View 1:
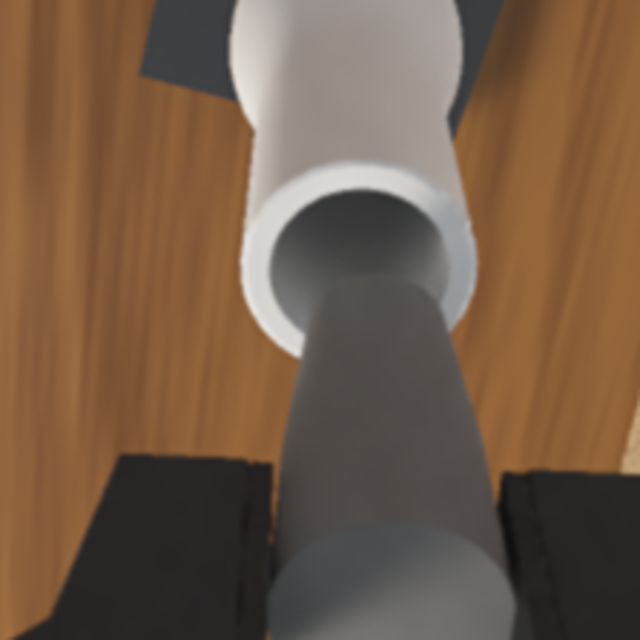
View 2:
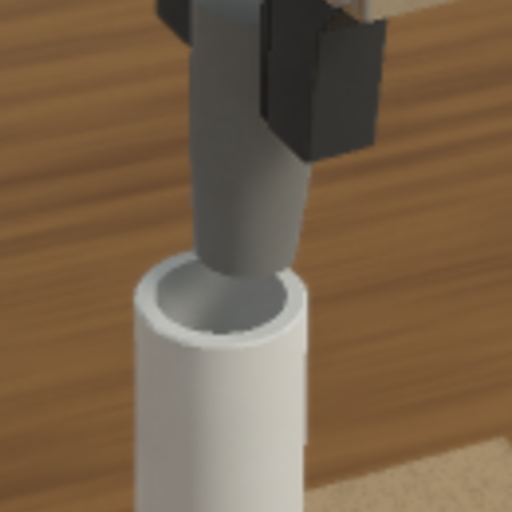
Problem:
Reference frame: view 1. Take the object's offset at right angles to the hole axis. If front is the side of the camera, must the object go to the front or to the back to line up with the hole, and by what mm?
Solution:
To the front, 4.2 mm.
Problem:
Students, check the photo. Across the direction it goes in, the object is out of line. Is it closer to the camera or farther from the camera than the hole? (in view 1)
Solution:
Farther
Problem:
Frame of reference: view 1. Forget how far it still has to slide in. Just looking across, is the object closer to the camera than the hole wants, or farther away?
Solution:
farther away
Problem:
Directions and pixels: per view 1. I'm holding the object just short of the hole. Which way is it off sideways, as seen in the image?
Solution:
Right.
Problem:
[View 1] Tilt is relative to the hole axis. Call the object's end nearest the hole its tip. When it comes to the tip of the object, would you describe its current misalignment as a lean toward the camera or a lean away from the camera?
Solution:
Toward
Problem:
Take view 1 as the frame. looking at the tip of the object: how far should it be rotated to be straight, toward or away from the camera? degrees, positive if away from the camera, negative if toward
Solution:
+3°
